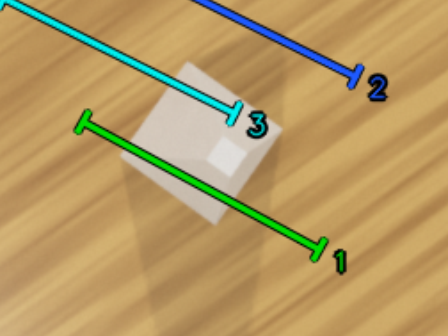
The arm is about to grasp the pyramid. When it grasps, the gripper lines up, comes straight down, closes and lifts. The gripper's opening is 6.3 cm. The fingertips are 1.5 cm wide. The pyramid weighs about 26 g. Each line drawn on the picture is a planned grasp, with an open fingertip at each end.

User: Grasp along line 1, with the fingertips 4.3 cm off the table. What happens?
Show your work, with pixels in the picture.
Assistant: Open fingertips: (83, 121) and (319, 249)
Way in: clear.
The fingers overlap it by 2.1 cm from their tips.
Width at the pads: 1.5 cm
Once gripped, the pads press on it about 15° from head-on.
Weight: about 26 g
Center of mass: (207, 146), 0.5 cm horizontally from the middle of where it's gripped
The pads can hold that.
Answer: It's held firmly, and lifts cleanly.
